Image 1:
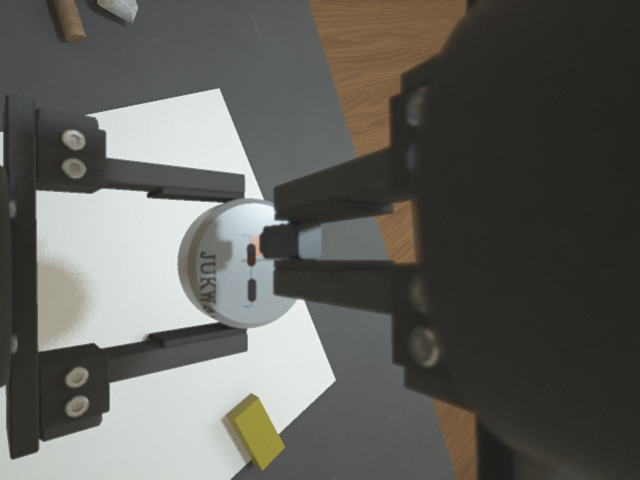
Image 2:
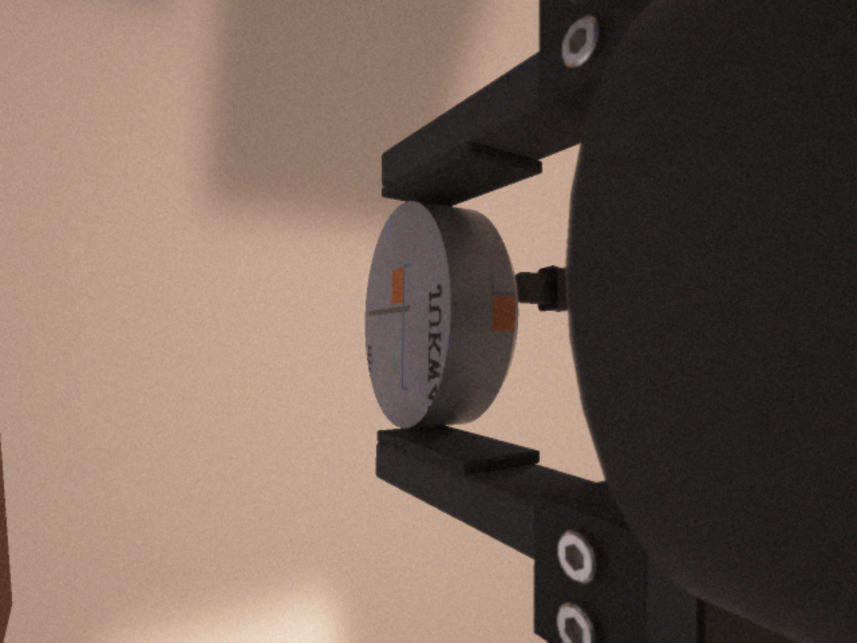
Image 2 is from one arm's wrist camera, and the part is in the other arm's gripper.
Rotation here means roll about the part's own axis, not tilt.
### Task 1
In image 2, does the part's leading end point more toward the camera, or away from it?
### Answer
toward
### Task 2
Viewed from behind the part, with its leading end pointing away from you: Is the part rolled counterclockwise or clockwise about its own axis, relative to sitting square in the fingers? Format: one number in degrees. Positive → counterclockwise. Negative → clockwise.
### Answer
0
